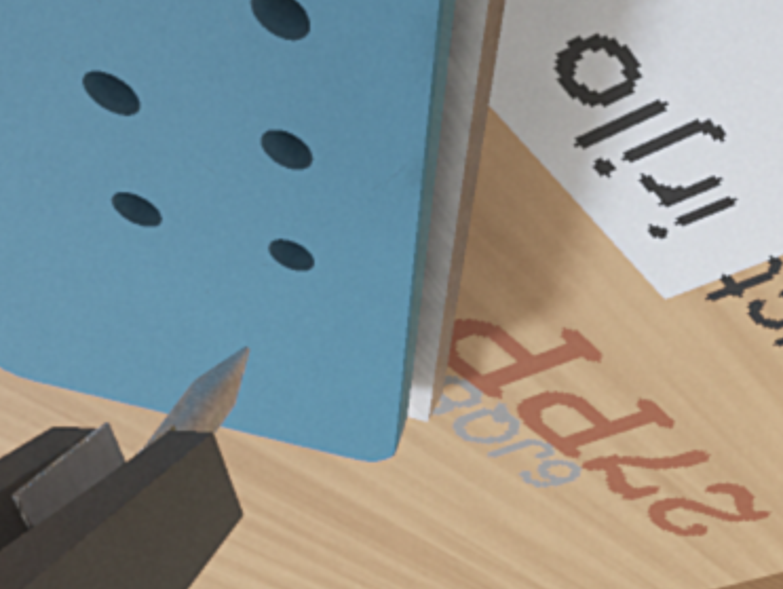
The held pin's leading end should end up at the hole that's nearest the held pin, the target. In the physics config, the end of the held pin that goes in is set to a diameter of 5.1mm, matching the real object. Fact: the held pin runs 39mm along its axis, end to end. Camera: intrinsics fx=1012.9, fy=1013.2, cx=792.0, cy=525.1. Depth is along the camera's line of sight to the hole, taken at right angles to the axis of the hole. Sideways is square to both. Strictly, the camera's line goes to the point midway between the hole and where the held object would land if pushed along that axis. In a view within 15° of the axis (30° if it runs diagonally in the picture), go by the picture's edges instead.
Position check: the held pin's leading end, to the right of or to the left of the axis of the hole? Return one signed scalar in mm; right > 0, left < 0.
-0.4

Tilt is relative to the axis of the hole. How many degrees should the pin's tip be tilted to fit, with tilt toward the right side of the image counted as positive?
-10°

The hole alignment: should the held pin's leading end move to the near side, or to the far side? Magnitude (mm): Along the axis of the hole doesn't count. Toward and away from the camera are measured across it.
0.4 mm to the far side
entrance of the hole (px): x=291, y=255
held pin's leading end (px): x=247, y=348
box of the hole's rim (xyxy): [268, 239, 314, 271]
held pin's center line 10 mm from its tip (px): x=203, y=408
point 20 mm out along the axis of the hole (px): x=240, y=373
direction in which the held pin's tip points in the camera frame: [0.22, -0.80, 0.55]
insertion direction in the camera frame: [0.06, -0.86, 0.51]
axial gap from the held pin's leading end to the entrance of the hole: 16.6 mm
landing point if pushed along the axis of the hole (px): x=289, y=252
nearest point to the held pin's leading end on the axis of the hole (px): x=249, y=351
